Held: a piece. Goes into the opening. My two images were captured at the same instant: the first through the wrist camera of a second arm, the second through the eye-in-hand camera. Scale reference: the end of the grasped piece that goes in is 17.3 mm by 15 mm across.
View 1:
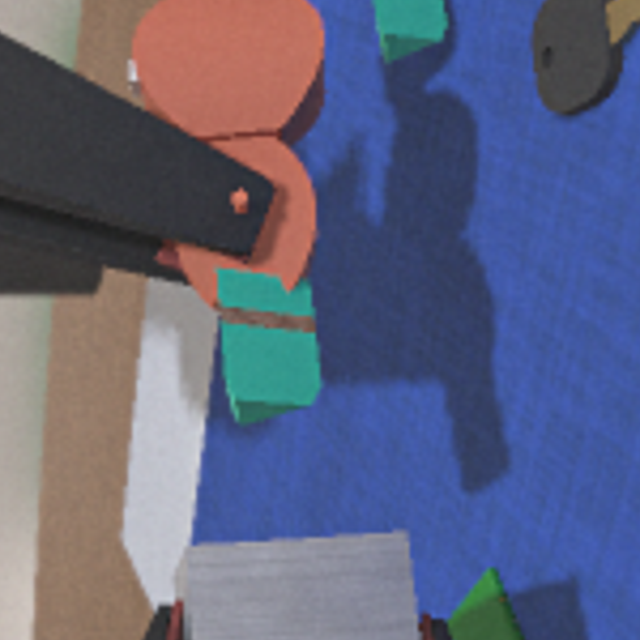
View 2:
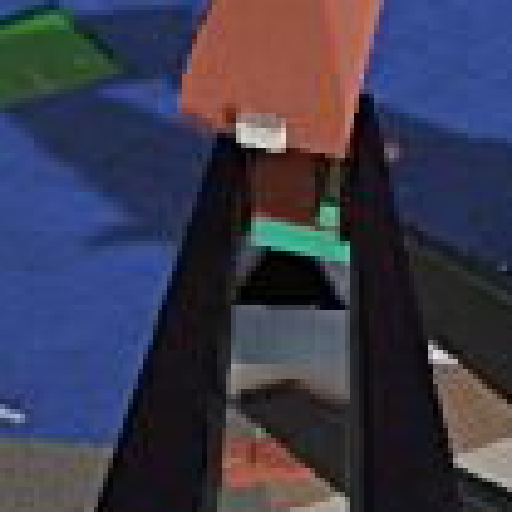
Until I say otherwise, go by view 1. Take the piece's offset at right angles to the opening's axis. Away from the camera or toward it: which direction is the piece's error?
Toward the camera.
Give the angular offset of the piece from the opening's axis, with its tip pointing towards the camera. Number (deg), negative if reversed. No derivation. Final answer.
2
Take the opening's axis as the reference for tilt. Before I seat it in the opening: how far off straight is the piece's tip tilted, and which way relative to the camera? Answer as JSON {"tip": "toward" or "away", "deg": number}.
{"tip": "toward", "deg": 2}
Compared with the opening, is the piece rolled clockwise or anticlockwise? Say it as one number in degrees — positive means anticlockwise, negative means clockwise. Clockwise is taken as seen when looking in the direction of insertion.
-11
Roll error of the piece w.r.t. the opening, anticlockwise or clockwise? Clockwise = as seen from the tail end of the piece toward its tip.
clockwise
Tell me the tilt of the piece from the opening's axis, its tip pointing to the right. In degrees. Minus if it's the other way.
0
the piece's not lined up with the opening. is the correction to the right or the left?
to the right
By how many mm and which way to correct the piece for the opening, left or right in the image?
1.2 mm right
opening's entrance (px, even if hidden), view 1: (283, 556)
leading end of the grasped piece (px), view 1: (261, 410)
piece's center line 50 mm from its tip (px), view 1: (237, 144)
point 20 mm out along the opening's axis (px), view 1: (271, 435)
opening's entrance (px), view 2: (286, 274)
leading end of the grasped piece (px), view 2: (309, 231)
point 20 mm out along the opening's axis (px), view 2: (288, 228)
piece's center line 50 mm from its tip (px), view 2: (302, 69)
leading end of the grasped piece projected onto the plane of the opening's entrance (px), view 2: (305, 284)
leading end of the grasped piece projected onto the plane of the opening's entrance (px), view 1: (274, 553)
